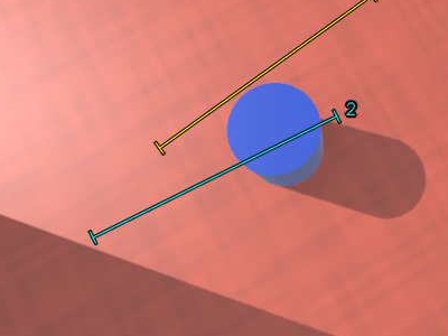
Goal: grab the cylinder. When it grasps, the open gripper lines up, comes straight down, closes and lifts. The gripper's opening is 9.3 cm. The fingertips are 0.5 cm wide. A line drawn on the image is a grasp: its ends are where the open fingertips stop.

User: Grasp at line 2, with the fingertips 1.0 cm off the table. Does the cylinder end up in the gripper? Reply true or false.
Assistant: true
